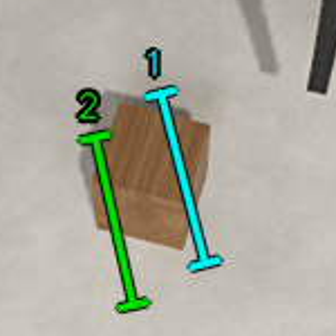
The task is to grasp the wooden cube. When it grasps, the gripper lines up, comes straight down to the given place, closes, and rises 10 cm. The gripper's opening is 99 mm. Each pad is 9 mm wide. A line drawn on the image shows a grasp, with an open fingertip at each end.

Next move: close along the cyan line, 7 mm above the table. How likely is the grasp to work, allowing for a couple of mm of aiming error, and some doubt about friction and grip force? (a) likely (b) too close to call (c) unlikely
c
